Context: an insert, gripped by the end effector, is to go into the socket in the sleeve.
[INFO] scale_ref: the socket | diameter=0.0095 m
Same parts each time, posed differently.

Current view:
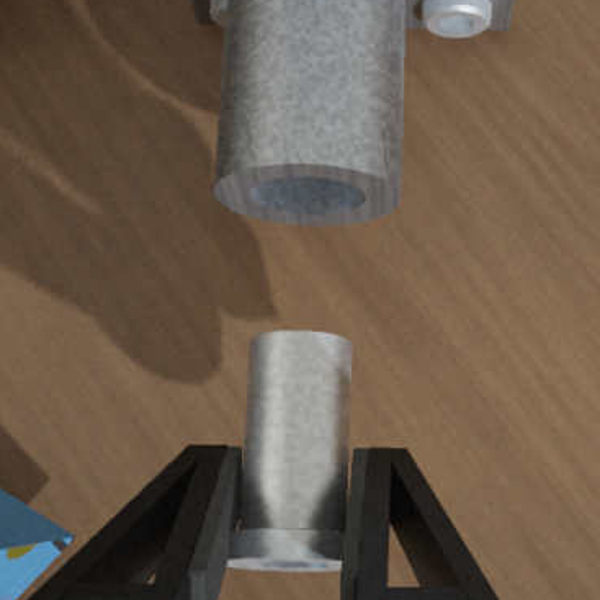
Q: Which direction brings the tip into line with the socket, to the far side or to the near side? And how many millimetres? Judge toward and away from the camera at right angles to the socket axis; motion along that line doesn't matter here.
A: 0.0 mm
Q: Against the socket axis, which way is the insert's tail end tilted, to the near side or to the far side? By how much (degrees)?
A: 0°
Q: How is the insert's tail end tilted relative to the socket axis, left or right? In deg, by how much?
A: 0°
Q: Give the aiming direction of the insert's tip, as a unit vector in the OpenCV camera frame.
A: [0.01, -0.93, 0.36]

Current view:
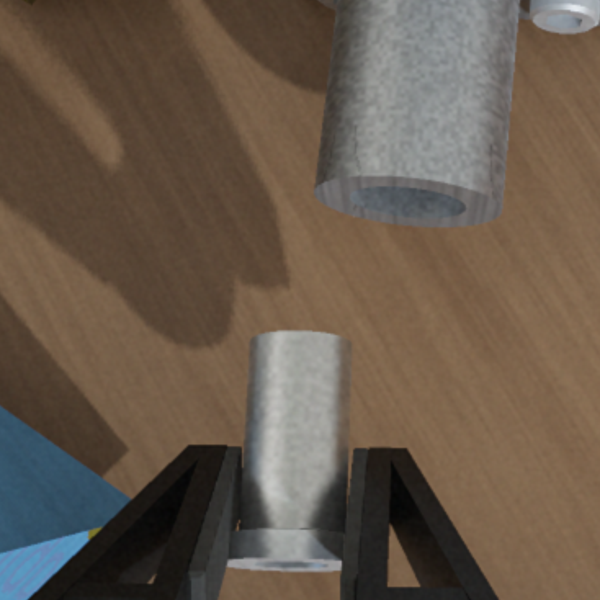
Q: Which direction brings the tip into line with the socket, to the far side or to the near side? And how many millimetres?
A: near side, 0.8 mm
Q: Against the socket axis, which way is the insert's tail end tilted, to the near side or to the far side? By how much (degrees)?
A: near side, 5°
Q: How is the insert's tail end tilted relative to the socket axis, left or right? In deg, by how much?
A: right, 4°
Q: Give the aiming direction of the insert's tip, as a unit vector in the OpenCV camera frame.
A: [0.01, -0.93, 0.36]

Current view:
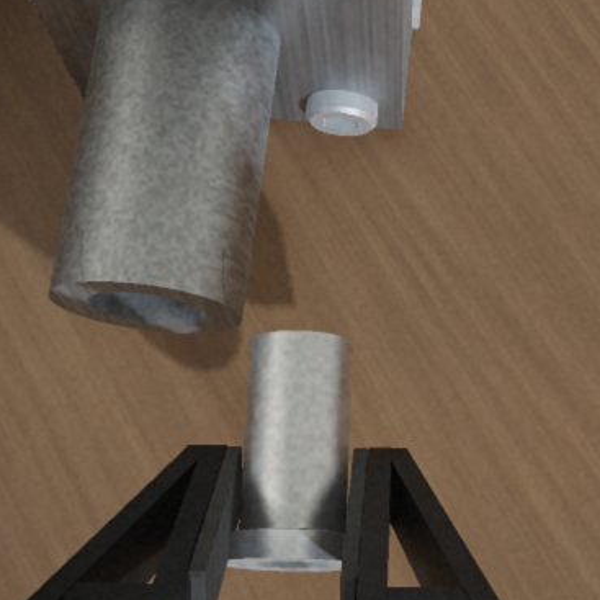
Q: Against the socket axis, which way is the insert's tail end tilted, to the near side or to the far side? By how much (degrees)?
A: near side, 1°
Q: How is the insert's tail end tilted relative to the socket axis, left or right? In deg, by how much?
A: right, 4°
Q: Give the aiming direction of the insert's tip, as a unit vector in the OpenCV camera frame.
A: [0.01, -0.93, 0.36]

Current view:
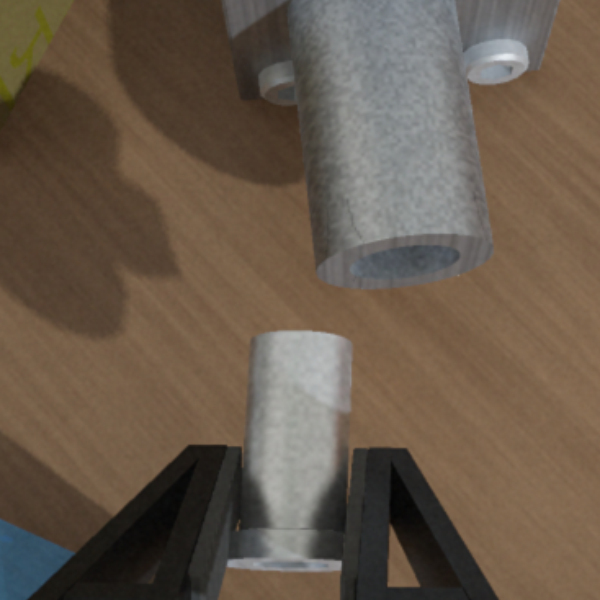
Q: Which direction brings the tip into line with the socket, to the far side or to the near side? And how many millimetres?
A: far side, 6.5 mm
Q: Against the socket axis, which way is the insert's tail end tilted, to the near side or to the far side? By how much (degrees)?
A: 0°
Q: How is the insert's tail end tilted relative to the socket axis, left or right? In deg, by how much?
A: left, 8°
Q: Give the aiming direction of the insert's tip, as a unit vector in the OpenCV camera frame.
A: [0.01, -0.93, 0.36]

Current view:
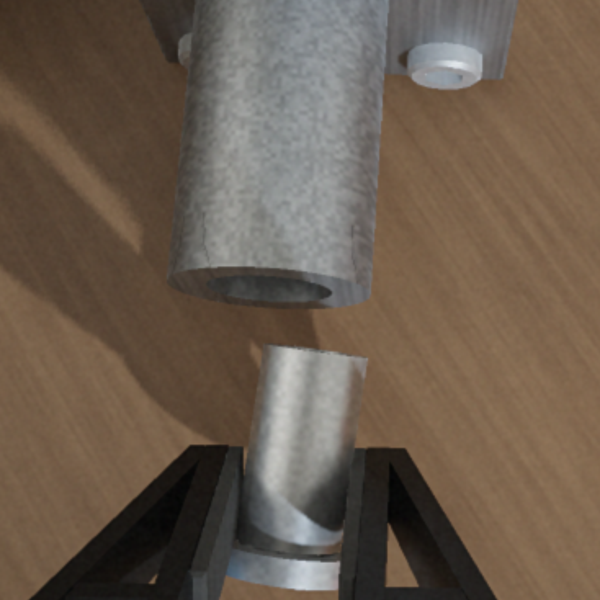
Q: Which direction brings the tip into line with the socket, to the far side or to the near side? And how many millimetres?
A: near side, 3.3 mm
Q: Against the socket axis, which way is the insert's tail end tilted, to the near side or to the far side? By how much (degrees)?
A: far side, 11°
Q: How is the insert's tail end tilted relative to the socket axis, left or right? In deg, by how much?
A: left, 4°
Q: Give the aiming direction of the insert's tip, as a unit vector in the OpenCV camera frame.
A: [0.14, -0.98, 0.11]

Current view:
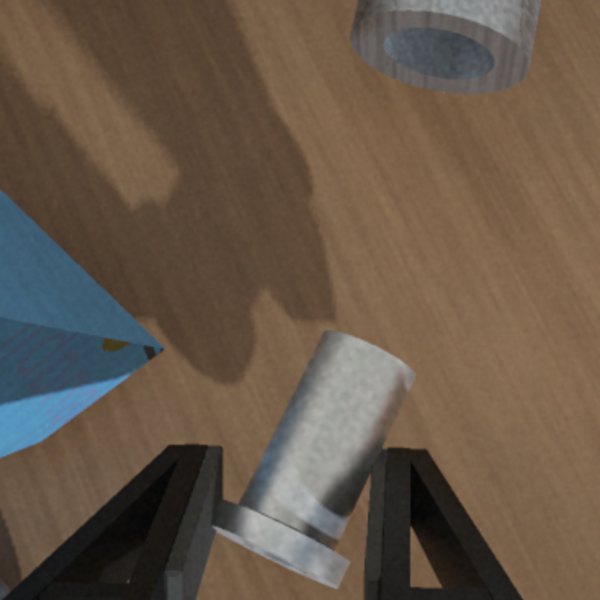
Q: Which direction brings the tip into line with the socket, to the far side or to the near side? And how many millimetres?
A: near side, 1.5 mm
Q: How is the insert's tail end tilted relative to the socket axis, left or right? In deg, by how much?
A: left, 14°
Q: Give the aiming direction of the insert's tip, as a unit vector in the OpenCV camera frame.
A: [0.41, -0.85, 0.33]

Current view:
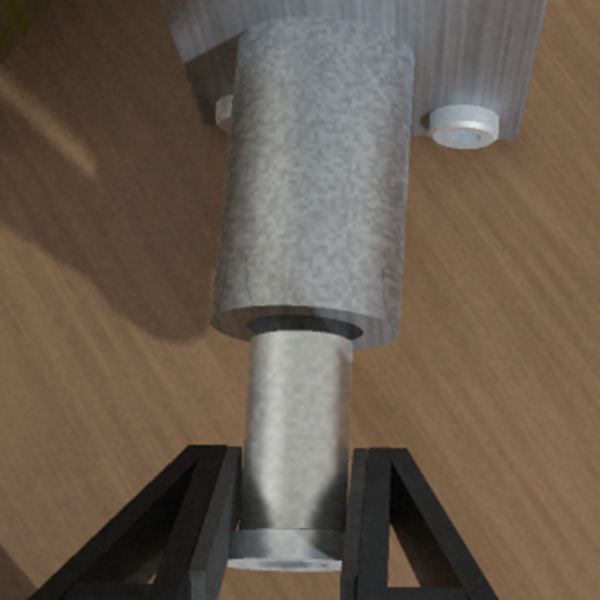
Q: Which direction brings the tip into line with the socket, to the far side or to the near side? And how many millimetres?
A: far side, 2.6 mm
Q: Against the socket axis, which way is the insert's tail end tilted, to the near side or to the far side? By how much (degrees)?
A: near side, 1°
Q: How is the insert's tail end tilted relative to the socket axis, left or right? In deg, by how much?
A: right, 2°
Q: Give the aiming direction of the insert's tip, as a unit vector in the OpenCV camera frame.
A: [0.01, -0.93, 0.36]

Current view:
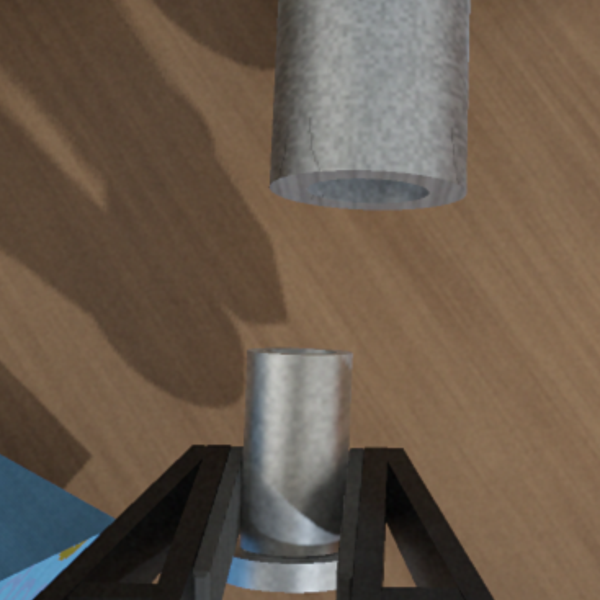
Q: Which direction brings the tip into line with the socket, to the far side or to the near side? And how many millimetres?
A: near side, 1.7 mm
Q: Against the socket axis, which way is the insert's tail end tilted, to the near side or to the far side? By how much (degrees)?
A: far side, 9°
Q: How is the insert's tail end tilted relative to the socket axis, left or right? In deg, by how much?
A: 0°
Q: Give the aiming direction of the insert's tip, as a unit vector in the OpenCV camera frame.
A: [0.03, -1.00, 0.07]
